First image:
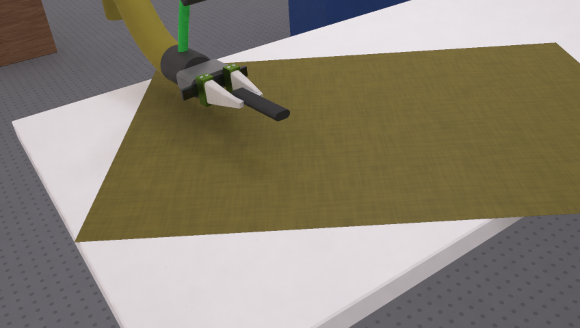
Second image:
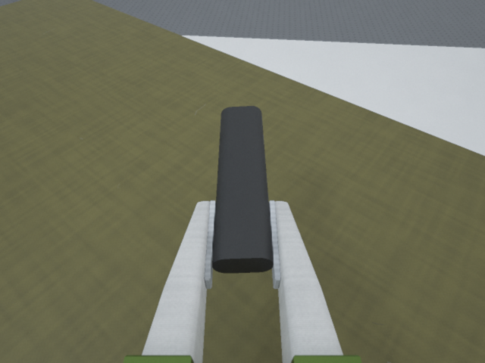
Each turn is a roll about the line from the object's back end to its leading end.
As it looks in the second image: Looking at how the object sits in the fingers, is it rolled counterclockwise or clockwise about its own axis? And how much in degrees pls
3 degrees counterclockwise
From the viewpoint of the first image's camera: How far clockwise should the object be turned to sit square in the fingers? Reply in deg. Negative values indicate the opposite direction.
-3
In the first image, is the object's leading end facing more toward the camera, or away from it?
Toward
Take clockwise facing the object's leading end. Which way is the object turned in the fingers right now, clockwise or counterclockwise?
Clockwise
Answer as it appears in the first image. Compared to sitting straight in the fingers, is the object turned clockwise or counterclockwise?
Clockwise
